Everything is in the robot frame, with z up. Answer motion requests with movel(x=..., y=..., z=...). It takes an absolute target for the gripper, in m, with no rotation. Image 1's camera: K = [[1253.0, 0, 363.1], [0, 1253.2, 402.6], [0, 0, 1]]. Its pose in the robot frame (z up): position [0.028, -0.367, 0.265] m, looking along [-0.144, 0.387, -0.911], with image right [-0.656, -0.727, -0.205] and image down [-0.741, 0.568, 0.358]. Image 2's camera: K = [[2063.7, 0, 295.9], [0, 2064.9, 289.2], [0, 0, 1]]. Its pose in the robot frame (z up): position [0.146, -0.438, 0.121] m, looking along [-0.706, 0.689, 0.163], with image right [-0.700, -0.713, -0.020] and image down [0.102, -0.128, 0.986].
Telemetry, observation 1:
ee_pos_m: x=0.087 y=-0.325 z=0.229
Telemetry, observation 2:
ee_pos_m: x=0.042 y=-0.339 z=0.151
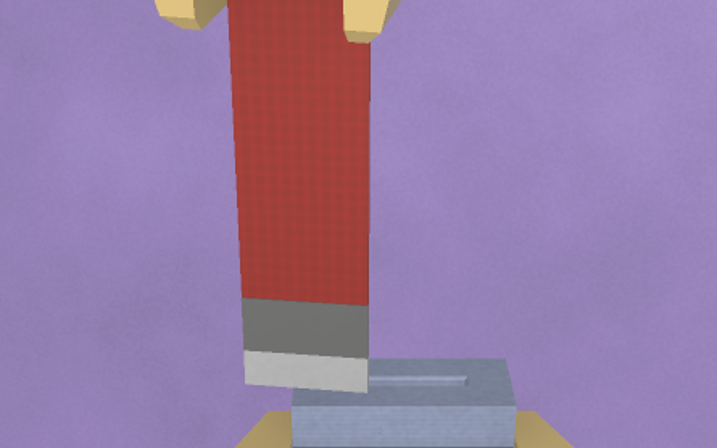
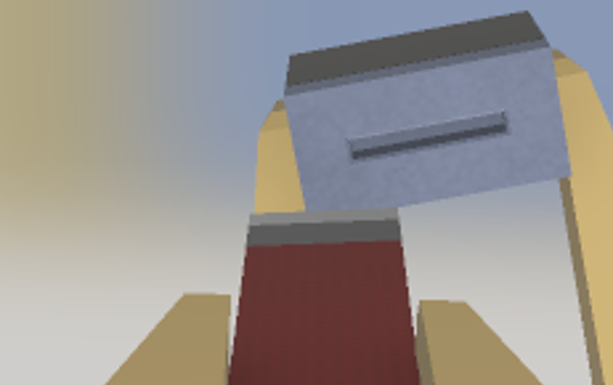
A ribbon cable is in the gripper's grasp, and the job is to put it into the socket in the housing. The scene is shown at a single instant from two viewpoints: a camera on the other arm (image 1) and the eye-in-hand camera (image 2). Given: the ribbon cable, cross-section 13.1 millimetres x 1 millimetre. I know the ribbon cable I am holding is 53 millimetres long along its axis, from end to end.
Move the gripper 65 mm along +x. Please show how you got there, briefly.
Now at x=0.042 y=-0.339 z=0.151
Move by x=0.065 y=0.000 z=0.000
x: 0.042 + 0.065 = 0.107
y: -0.339 + 0.000 = -0.339
z: 0.151 + 0.000 = 0.151
So: movel(x=0.107, y=-0.339, z=0.151)
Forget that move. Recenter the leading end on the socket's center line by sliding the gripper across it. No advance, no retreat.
movel(x=0.036, y=-0.346, z=0.144)
